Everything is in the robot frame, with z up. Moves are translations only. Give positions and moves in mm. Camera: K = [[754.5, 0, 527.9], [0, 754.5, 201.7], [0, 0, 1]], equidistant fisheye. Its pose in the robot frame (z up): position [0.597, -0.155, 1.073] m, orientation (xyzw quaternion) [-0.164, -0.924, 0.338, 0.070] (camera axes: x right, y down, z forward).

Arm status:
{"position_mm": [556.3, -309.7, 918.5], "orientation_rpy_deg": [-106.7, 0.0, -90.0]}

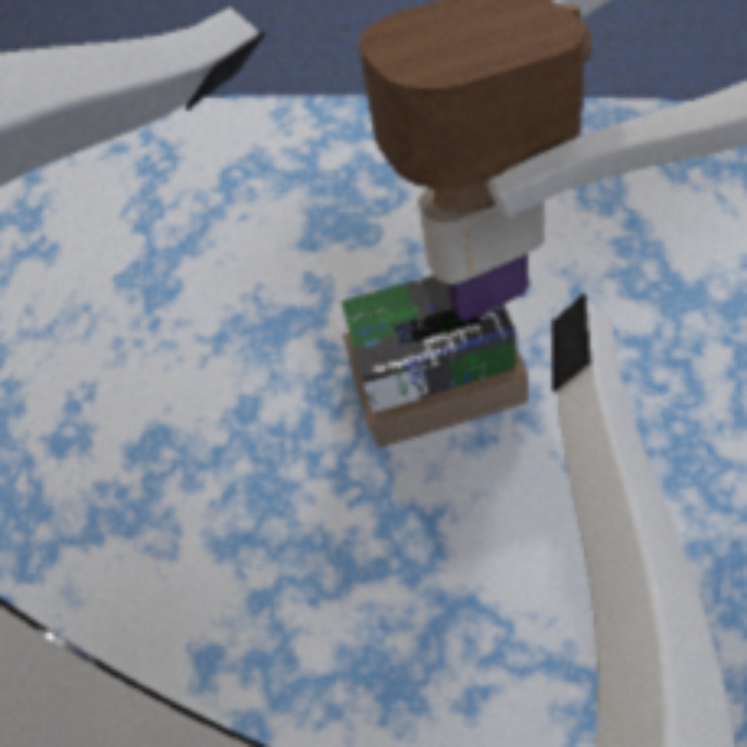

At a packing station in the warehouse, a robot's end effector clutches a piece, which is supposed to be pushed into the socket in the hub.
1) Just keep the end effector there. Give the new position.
[556.3, -309.7, 918.5]
